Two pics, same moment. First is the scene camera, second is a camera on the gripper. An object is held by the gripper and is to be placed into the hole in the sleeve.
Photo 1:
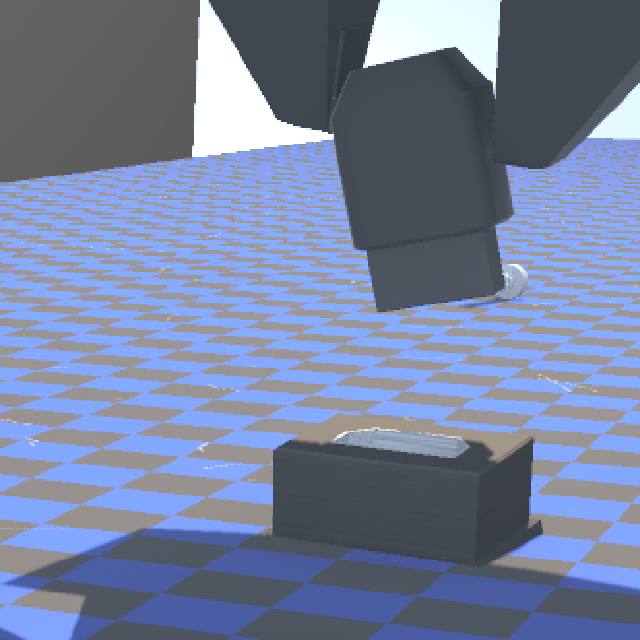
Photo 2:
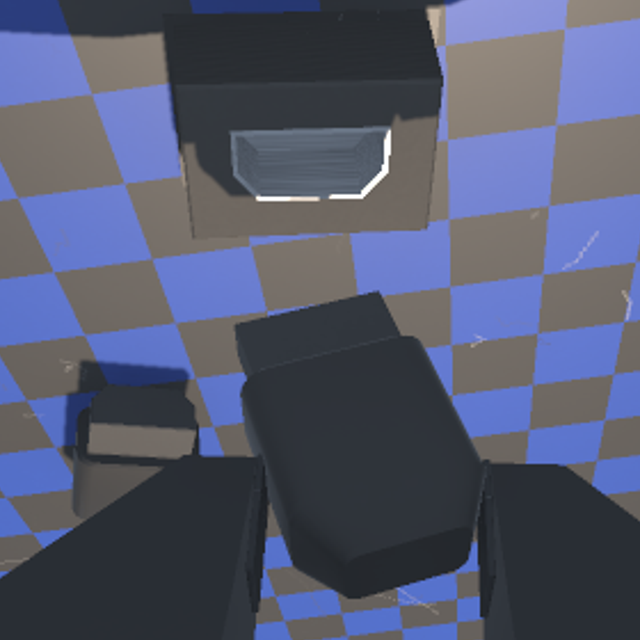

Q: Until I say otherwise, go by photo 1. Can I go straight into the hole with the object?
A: No. Tilt the object's tail end 12° right and 5° towards the camera, pivoting on its tip. Shift the object 5.1 mm left and 7.9 mm towards the camera. Then slide it straight in.
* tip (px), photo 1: (445, 298)
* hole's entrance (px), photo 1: (404, 441)
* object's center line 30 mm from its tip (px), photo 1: (408, 90)
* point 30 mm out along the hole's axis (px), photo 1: (411, 233)
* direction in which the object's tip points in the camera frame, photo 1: [0.22, 0.95, 0.21]
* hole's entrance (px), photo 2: (311, 165)
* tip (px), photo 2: (307, 332)
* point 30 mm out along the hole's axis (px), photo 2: (332, 341)
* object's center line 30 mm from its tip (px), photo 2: (393, 530)
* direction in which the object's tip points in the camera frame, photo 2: [-0.33, -0.78, 0.53]
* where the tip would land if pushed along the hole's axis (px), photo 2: (297, 226)
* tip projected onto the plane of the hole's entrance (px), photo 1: (440, 427)
